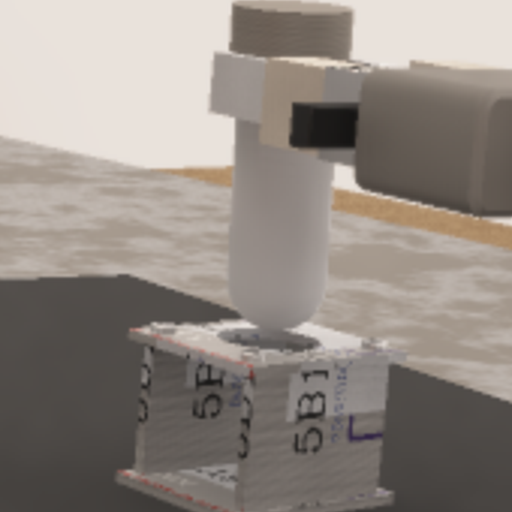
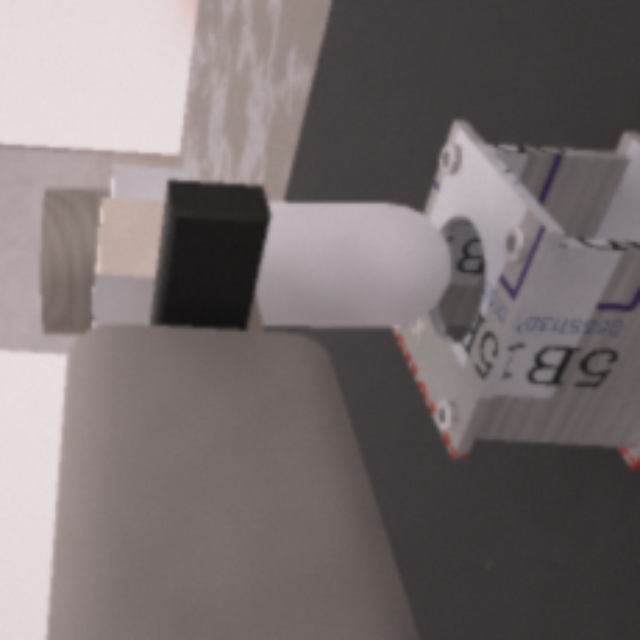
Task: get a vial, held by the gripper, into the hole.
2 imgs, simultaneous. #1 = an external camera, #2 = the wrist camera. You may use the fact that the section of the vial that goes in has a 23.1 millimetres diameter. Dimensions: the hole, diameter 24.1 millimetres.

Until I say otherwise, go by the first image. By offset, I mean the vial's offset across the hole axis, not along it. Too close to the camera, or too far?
Too far.
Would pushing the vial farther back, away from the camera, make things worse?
Yes
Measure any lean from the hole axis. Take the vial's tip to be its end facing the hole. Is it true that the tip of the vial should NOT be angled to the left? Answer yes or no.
no
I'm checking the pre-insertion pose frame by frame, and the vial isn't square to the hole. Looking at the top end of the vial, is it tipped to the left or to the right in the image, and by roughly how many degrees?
To the left, about 2°
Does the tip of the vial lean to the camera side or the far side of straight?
It leans to the far side, by 2°.
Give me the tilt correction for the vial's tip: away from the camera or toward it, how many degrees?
Toward the camera, 2°
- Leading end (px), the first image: x=274, y=329
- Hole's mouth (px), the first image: x=269, y=339
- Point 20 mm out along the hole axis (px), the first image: x=277, y=252
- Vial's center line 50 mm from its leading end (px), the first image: x=286, y=113
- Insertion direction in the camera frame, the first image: [-0.09, 0.99, 0.07]
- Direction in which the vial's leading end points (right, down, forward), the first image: [-0.06, 0.99, 0.11]
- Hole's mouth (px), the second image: x=453, y=279
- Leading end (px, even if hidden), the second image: x=444, y=266
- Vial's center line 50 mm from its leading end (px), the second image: x=177, y=262
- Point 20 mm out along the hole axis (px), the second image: x=347, y=273
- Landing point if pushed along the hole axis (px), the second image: x=455, y=266
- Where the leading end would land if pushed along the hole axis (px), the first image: x=273, y=337
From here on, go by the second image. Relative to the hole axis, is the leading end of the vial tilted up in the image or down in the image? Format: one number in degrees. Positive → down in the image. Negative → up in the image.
-3
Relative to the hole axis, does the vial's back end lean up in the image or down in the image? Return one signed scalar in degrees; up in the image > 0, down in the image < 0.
-3
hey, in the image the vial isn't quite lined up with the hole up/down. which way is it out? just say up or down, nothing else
up
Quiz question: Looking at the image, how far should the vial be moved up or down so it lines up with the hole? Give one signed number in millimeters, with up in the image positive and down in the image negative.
-2.4 mm
